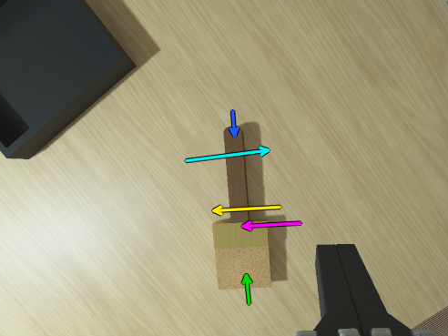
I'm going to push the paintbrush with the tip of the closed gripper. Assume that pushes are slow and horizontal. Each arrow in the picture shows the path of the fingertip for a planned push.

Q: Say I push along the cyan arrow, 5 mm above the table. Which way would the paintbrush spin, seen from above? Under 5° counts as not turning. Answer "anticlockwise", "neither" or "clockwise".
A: clockwise
